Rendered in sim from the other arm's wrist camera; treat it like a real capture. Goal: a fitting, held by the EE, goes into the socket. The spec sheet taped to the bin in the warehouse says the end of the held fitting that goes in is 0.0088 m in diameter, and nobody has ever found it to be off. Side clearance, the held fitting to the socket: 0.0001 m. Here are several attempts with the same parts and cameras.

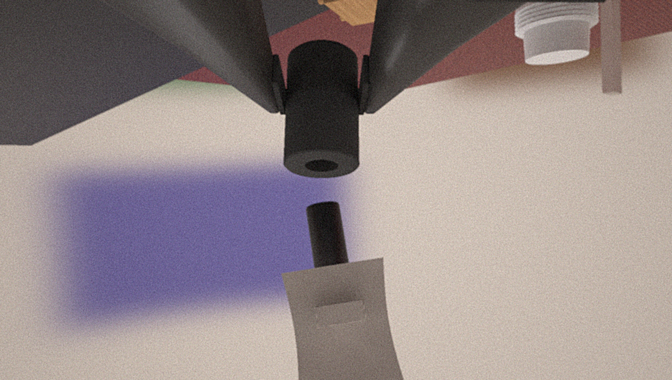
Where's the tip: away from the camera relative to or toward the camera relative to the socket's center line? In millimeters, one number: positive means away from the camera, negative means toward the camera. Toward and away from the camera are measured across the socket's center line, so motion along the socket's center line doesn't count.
-1.7

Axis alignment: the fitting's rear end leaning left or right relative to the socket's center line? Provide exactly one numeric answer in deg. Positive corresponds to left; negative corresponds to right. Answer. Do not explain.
-9

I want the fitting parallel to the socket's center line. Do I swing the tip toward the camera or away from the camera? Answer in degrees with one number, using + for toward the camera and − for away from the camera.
-3

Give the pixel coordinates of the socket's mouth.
(321, 165)

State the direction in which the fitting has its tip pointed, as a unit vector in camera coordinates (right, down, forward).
[-0.16, -0.95, 0.26]

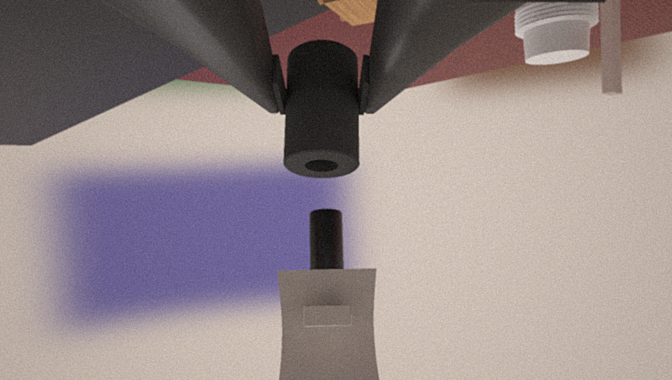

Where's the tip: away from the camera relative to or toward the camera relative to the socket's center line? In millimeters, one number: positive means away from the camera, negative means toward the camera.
3.3

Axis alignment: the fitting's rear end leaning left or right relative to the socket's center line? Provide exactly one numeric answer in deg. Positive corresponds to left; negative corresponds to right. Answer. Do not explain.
-2

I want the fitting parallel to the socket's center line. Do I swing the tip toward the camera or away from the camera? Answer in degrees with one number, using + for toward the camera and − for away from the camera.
0

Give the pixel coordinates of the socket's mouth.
(321, 165)

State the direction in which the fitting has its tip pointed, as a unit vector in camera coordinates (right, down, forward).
[-0.03, -0.95, 0.31]
